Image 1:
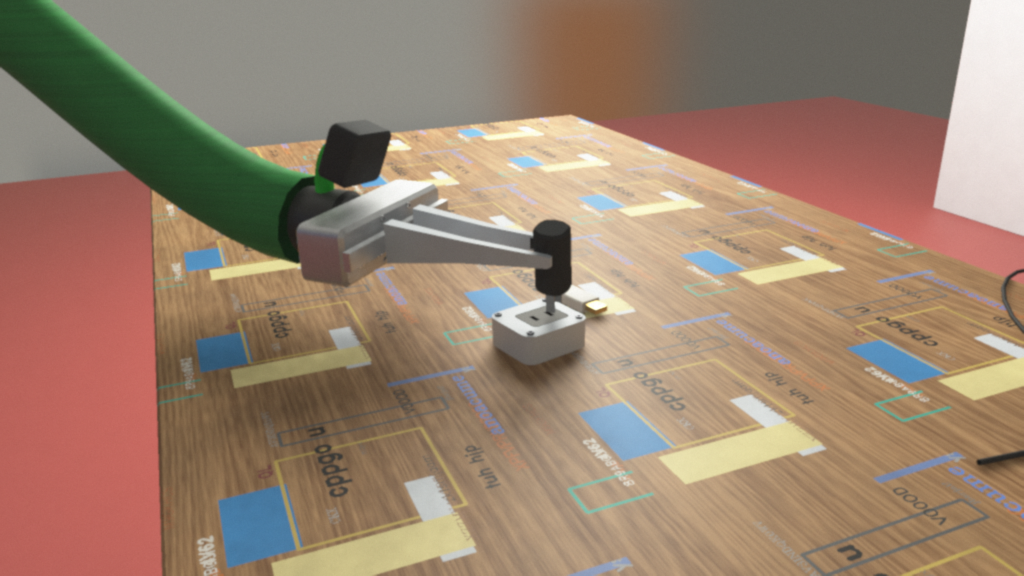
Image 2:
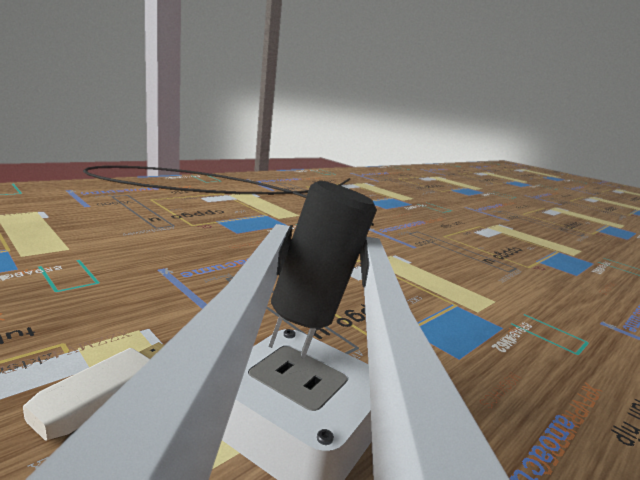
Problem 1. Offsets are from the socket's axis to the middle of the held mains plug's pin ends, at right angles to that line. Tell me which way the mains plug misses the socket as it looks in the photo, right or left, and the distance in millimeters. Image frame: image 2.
Left, 5.5 millimeters

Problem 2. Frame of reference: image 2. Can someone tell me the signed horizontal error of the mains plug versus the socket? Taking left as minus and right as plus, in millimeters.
-5.5 mm

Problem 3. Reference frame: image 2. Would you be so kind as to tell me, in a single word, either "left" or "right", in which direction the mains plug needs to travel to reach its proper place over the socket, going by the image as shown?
right

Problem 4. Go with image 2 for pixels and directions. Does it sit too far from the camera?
Yes.

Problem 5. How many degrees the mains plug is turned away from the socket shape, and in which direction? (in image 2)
29° counterclockwise

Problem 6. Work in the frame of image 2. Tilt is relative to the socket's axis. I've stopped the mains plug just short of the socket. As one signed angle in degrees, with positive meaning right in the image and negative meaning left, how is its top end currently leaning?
12°

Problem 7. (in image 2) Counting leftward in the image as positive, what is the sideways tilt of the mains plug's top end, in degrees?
-12°

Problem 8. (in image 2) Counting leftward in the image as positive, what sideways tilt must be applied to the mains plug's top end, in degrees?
12°

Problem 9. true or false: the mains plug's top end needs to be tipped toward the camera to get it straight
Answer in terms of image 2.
true

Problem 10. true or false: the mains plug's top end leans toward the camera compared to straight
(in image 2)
false
